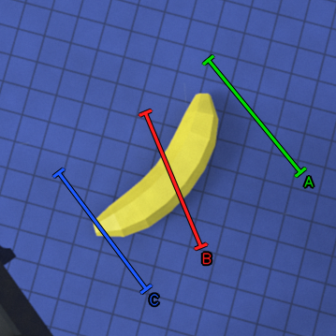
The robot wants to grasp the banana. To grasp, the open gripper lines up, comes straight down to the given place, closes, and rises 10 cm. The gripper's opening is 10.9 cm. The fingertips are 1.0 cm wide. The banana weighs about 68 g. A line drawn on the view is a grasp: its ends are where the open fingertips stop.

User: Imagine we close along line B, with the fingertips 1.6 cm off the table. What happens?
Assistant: It slips out of the fingers as they lift.
